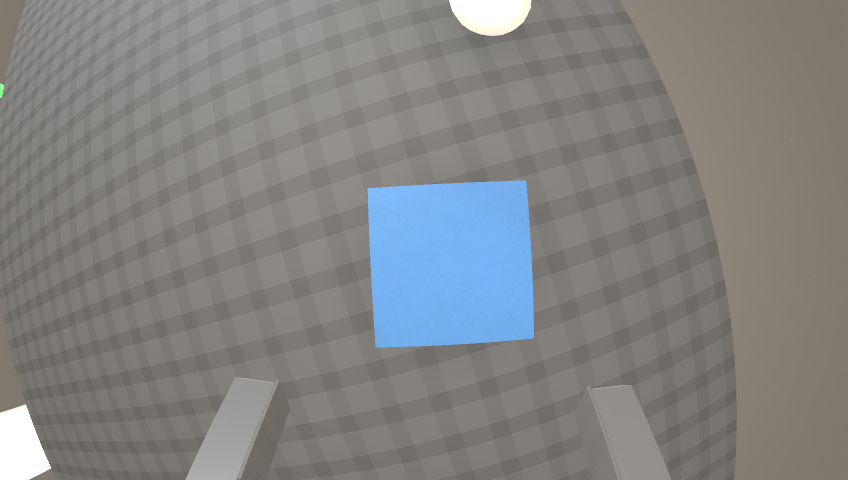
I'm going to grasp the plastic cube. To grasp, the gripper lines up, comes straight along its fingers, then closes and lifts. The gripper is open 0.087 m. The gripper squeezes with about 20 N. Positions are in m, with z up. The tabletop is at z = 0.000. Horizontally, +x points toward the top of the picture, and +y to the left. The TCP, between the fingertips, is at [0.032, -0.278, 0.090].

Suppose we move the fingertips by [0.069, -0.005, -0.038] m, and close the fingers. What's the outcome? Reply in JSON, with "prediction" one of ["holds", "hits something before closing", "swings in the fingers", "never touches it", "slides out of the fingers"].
{"prediction": "holds"}

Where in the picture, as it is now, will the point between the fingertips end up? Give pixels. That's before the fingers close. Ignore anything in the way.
[447, 185]
